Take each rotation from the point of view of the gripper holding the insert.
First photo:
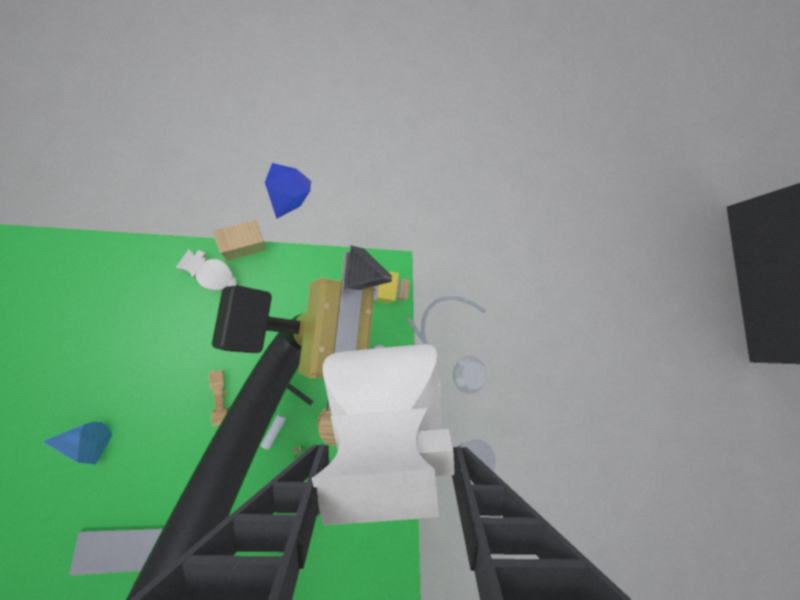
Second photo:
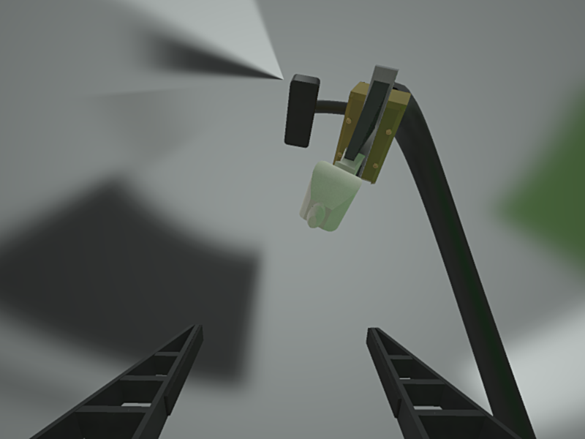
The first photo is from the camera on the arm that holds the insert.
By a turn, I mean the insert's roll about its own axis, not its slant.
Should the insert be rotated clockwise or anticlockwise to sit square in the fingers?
Clockwise
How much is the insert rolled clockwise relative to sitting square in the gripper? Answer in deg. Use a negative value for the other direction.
-8
